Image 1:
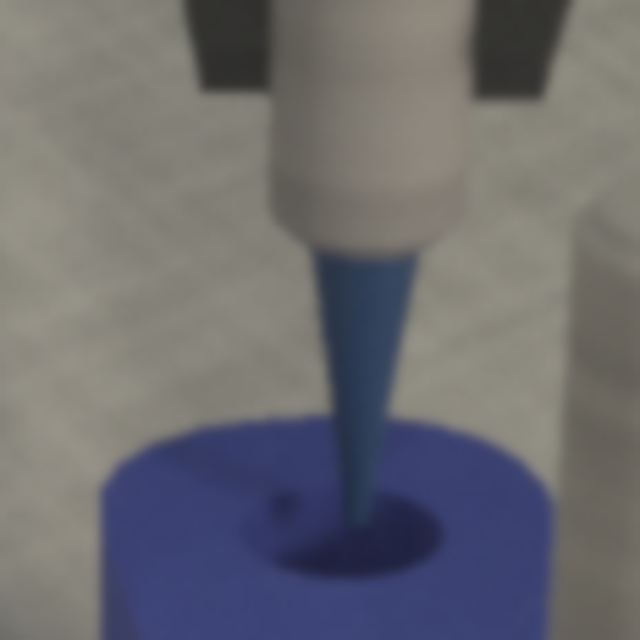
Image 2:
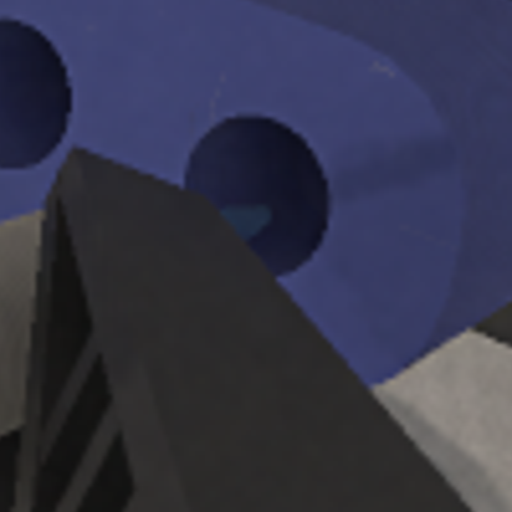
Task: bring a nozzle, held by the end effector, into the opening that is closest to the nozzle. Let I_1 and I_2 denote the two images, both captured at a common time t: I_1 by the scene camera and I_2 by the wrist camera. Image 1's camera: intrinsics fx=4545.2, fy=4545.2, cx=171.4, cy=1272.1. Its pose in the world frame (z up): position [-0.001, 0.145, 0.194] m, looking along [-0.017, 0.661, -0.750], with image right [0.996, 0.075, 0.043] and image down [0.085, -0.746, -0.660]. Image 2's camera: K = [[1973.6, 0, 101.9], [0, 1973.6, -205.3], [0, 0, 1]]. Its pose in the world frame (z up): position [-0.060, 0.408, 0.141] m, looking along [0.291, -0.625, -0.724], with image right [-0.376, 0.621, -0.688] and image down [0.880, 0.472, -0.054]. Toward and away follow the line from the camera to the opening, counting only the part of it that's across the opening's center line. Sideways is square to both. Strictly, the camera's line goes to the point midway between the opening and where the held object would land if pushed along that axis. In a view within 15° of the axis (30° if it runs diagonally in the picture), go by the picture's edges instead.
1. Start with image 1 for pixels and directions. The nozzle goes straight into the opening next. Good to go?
Yes. It's lined up and straight, so push it straight in.
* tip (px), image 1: [356, 520]
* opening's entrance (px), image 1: [341, 531]
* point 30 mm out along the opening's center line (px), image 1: [358, 2]
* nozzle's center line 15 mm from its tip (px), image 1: [364, 265]
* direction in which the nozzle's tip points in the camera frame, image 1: [-0.01, 0.81, 0.58]
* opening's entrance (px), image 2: [255, 196]
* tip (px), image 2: [262, 215]
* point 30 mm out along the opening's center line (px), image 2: [14, 290]
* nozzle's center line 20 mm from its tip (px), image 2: [115, 277]
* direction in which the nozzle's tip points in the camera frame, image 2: [0.51, 0.00, 0.86]
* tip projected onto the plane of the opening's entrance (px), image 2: [263, 214]
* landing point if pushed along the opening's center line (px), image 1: [356, 523]
